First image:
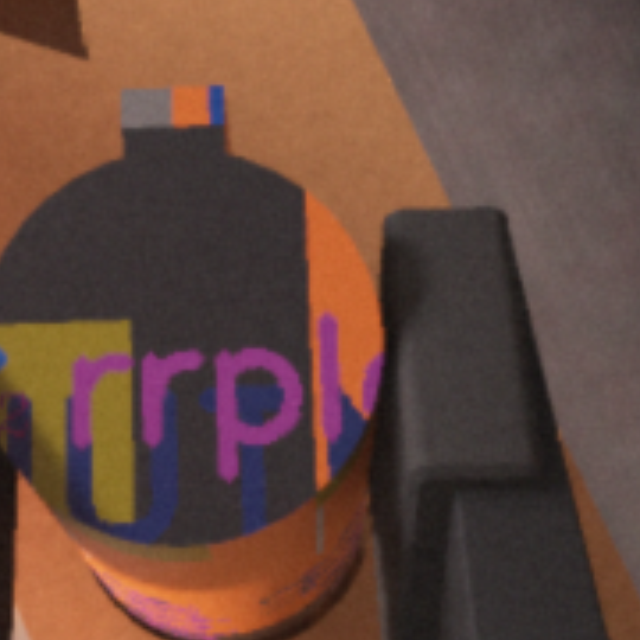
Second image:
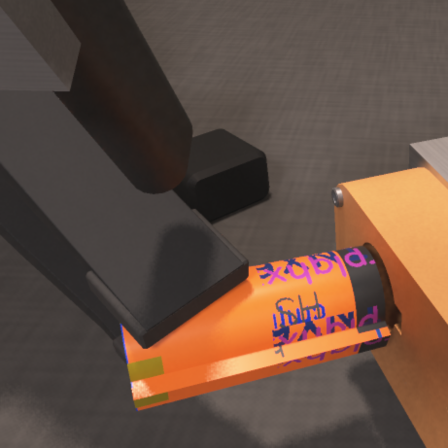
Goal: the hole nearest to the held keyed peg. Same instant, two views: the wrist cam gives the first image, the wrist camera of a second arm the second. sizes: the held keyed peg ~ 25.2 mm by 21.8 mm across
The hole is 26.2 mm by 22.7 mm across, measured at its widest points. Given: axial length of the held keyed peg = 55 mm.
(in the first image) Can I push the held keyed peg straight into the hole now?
No. Tilt the held keyed peg's rear end 2.5 deg right, pivoting on its tip. Roll it 21.6 deg counterclockwise, as seen from its rear end. Then slide it straight in.
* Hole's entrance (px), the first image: (224, 502)
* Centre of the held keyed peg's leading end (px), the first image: (221, 496)
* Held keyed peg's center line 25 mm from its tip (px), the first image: (205, 439)
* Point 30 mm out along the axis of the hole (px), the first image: (225, 419)
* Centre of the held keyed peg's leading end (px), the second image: (368, 289)
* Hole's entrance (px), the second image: (376, 287)
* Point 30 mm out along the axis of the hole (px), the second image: (255, 320)
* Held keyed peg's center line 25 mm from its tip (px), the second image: (266, 311)
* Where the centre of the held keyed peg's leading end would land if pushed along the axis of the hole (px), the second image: (377, 286)
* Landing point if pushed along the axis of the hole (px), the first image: (221, 502)
